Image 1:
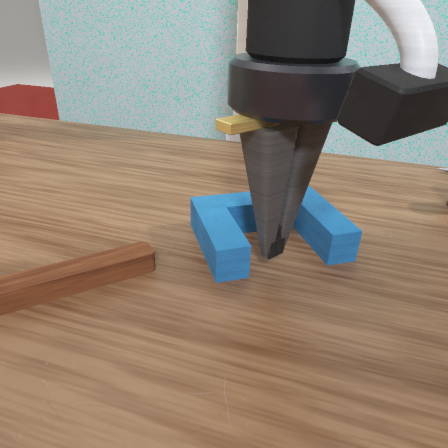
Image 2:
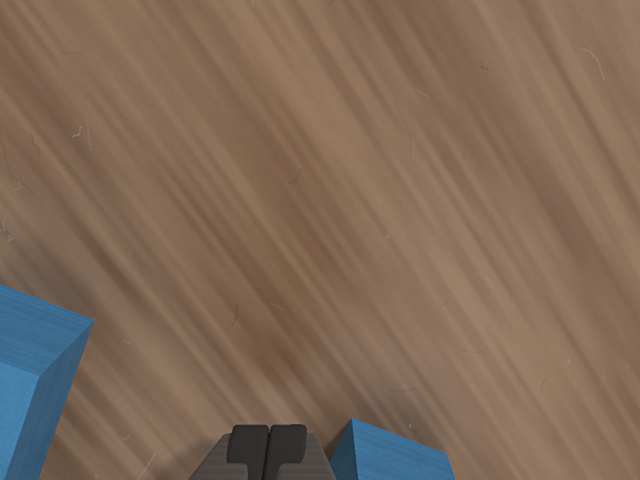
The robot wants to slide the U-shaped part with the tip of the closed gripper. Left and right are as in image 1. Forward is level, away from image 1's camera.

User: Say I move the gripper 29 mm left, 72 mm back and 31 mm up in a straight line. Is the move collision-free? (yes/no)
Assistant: yes
